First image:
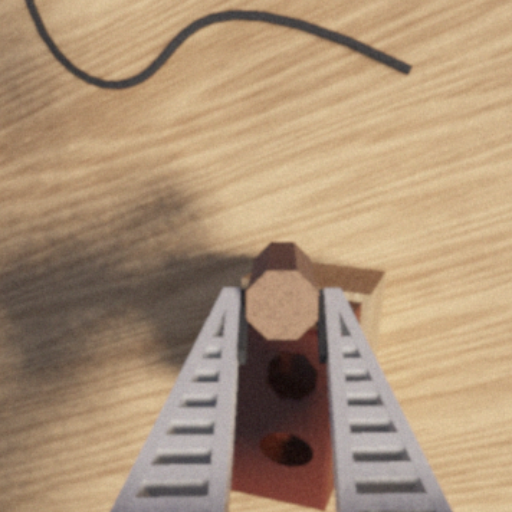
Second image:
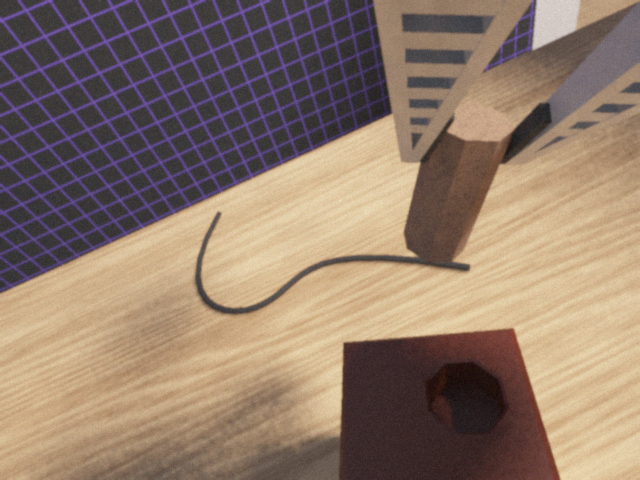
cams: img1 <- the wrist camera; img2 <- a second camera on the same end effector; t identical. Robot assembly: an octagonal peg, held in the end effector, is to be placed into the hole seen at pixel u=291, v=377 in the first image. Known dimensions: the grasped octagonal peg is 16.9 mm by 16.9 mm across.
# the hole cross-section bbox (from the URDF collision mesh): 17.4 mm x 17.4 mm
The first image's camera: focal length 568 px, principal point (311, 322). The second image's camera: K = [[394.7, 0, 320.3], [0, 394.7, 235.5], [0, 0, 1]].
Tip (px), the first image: (282, 269)
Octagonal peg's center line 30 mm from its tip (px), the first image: (282, 295)
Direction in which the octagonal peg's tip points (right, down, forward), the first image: [-0.05, -0.31, 0.95]
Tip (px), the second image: (433, 240)
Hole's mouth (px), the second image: (464, 394)
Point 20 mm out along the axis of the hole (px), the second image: (462, 356)
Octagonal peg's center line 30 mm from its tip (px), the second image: (460, 155)
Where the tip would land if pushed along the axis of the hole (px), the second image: (436, 268)
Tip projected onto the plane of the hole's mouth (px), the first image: (294, 261)
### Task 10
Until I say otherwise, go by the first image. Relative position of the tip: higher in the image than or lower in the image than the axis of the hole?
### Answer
Higher
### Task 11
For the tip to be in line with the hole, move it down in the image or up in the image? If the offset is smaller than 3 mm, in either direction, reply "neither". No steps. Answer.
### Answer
Down
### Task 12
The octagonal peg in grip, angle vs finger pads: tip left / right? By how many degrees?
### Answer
0°
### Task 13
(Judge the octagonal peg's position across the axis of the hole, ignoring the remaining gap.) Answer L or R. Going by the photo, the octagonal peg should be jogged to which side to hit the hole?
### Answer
L
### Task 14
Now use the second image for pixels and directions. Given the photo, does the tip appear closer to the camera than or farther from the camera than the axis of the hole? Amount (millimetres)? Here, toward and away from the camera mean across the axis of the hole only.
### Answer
Farther, 40 mm
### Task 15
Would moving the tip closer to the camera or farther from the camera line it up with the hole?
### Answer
Closer
